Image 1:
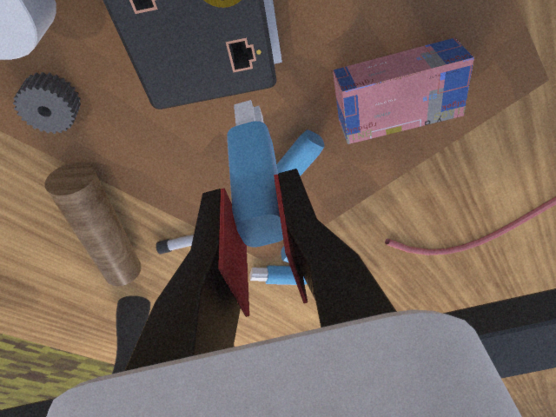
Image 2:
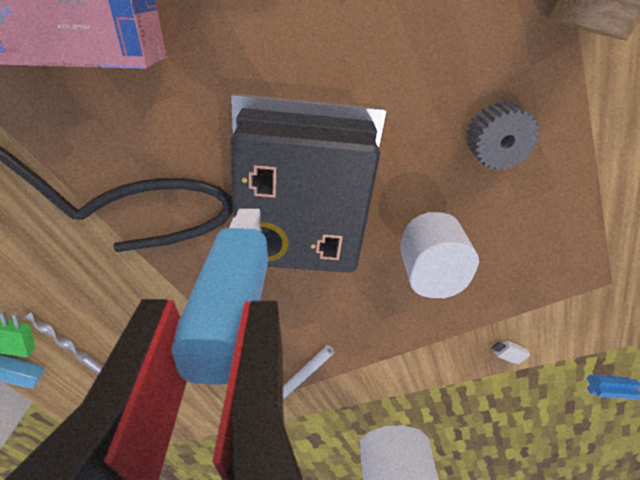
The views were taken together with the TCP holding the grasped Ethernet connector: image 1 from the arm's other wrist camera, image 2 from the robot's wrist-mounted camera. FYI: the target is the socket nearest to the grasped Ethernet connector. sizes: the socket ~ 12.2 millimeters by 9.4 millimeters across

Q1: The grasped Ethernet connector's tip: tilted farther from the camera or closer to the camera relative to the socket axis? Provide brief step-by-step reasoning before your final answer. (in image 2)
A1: Tip at (251, 224)
50 mm back along its center line: (214, 340)
If it were straight, that would be at (217, 347)
The difference has a component of 5.5 px closer to the camera
At about 2.9 px/mm, that's 5.5 / 2.9 = 1.9 mm
Its rear end leans asin(1.9 / 50) = 2° that way, so its tip points farther from the camera
So: farther

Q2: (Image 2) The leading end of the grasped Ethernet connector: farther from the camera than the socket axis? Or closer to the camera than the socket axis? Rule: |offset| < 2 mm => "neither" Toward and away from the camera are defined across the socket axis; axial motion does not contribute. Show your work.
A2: Image 2: tip at (251, 224), socket at (265, 181)
Image 1: tip at (246, 114), socket at (239, 55)
Let g be the gap along the axis, d the offset away from image 2's camera, and s the offset to the right in image 2
s ≈ -0.9 mm
In image 2 it looks 14.7 mm out along the axis: 0.46 g + 0.89 d + 0.01 s = 14.7
In image 1 it looks 20.8 mm out along the axis: 0.43 g - 0.9 d - 0.08 s = 20.8
Solving: g = 39.8 mm, d = -4.0 mm
So: closer

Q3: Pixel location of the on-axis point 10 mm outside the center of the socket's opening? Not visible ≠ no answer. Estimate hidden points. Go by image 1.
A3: (240, 66)

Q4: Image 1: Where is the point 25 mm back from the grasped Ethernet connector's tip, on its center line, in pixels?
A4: (252, 158)

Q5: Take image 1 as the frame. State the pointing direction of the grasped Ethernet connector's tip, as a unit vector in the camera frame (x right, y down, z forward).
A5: [-0.13, -0.76, 0.64]

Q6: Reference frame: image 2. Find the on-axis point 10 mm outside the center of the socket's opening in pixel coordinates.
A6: (262, 193)

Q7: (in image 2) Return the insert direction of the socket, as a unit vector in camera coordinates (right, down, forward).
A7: [0.00, -0.58, 0.81]

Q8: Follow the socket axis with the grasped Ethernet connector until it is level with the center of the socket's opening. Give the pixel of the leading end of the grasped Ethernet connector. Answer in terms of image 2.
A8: (265, 172)

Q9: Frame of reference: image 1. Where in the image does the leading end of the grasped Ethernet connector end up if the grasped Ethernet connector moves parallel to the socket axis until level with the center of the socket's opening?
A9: (241, 64)

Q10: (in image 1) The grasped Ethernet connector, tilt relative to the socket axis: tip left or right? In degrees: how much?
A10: 1° left

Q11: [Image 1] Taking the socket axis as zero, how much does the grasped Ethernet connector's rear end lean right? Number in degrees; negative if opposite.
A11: 1
